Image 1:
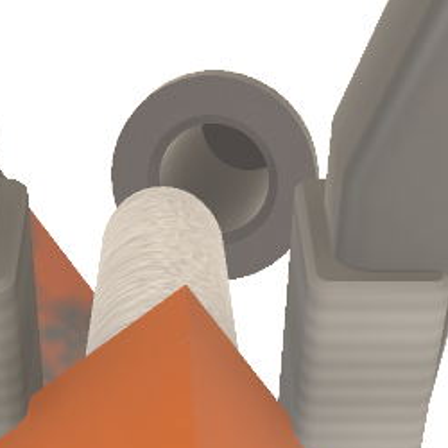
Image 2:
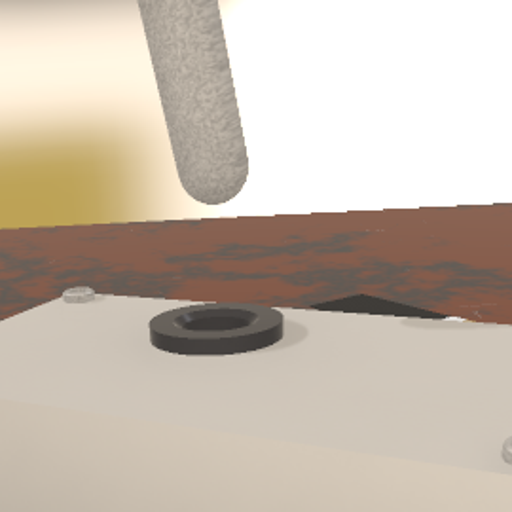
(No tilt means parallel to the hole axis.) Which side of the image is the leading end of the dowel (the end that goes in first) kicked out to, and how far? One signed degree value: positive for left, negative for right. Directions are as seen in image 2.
-10°
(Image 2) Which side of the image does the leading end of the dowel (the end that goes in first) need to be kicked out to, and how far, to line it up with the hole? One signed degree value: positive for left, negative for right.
10°
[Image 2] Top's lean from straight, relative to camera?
6° toward the camera.
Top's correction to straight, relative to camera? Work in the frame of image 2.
6° away from the camera.
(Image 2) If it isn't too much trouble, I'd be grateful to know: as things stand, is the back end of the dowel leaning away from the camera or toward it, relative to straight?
Toward
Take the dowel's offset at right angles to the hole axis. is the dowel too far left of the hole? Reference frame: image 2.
no
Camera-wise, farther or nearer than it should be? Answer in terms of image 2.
Farther
